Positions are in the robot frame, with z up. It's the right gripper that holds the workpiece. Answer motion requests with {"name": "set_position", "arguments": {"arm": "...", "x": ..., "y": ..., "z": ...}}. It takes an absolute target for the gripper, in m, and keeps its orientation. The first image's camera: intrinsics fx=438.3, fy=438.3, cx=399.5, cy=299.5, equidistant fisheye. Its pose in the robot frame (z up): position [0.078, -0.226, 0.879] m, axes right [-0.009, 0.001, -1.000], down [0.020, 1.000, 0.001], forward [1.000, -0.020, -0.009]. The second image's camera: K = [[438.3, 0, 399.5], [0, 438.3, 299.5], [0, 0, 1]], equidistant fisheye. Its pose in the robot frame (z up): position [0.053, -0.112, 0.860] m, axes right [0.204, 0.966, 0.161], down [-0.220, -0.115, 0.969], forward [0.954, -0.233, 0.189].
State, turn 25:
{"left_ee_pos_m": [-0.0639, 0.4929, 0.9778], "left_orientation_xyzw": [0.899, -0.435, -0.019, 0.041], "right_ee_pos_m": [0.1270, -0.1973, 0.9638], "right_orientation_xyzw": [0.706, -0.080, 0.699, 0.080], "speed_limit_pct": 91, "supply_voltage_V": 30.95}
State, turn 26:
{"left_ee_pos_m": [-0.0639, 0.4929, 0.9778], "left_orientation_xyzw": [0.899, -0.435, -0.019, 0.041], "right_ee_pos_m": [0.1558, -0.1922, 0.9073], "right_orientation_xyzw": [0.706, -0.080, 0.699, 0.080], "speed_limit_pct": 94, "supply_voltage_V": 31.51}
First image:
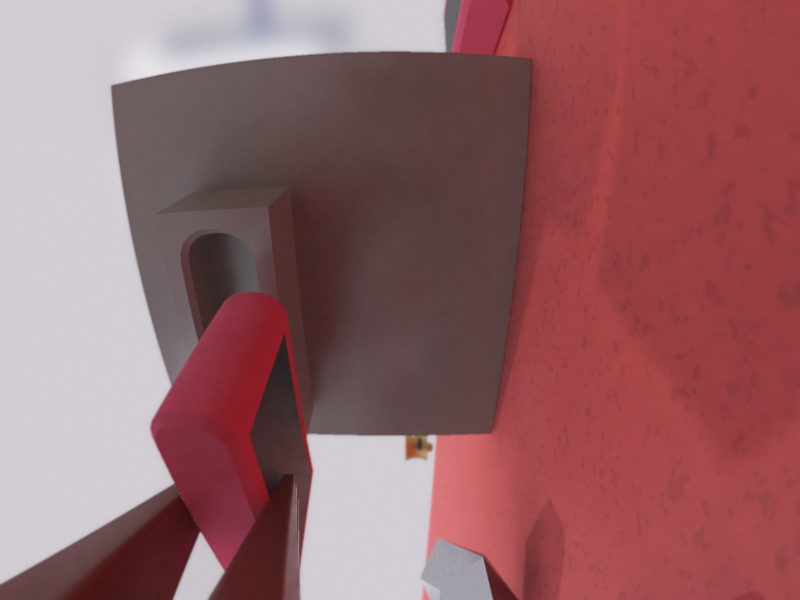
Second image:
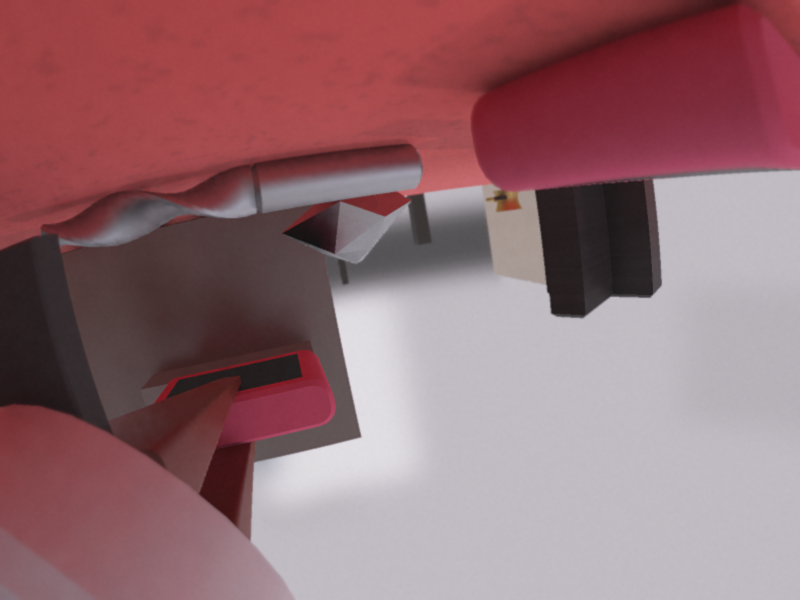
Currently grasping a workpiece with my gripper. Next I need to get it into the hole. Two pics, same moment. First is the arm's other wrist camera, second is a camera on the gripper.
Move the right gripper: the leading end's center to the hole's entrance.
{"name": "set_position", "arguments": {"arm": "right", "x": 0.1607, "y": -0.2036, "z": 0.9187}}

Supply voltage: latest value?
31.51 V

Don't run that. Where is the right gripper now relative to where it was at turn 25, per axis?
[0.0288, 0.0051, -0.0565]
